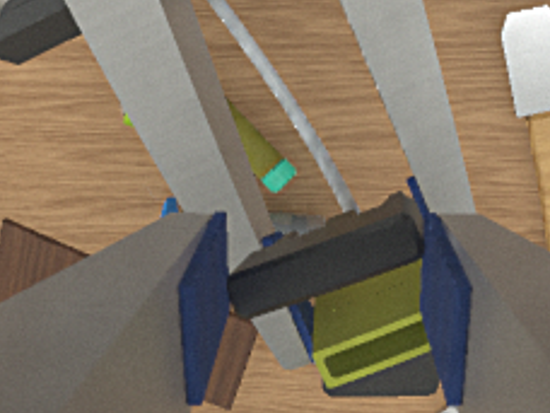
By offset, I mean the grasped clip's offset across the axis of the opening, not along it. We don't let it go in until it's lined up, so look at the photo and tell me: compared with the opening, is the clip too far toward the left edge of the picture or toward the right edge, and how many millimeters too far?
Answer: Toward the left edge, 5 mm
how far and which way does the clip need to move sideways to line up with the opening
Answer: 5 mm right
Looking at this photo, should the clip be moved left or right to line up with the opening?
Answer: It should be moved right.
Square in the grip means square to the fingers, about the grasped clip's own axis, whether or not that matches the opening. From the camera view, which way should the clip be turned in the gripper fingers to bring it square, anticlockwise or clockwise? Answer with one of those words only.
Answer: clockwise
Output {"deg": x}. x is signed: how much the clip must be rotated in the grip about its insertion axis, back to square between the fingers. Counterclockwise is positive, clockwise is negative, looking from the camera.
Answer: {"deg": -22}
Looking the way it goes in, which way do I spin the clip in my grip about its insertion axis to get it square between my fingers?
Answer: Clockwise
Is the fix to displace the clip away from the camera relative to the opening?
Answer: Yes
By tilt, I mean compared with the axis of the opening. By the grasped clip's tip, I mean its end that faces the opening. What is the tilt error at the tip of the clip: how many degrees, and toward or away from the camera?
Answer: 6° away from the camera
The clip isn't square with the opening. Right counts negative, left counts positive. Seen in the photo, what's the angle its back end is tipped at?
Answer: 7°
